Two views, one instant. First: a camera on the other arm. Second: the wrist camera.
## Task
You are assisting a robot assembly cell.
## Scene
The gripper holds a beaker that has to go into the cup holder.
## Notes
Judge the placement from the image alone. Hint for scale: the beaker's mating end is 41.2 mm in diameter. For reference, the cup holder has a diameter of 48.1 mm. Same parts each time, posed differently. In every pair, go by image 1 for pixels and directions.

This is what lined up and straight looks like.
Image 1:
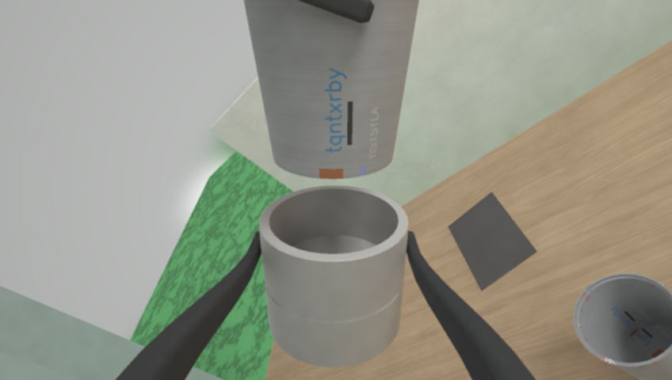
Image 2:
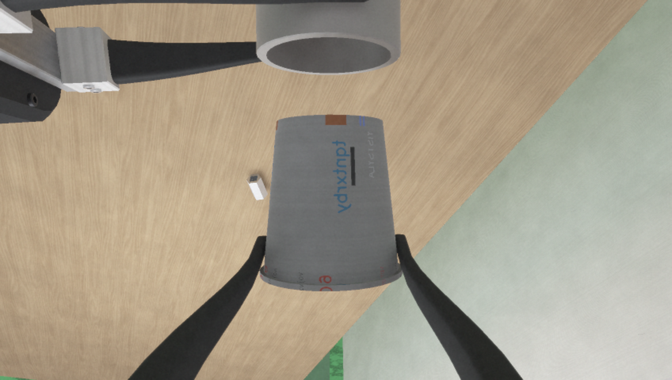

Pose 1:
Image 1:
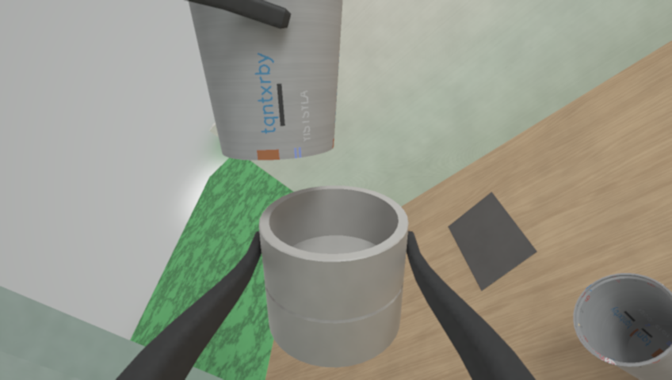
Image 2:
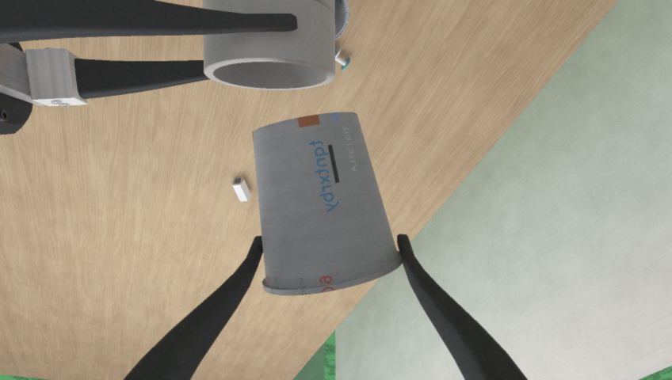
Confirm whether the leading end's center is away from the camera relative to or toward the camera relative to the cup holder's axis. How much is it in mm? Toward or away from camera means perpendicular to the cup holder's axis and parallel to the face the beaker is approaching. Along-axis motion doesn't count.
Away, 13.7 mm
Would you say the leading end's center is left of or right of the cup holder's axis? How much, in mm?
Left, 19.4 mm
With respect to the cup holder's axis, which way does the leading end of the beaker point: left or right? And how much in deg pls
Right, 1.0 degrees
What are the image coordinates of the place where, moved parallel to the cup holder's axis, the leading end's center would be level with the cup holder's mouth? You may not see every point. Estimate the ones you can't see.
x=282, y=202
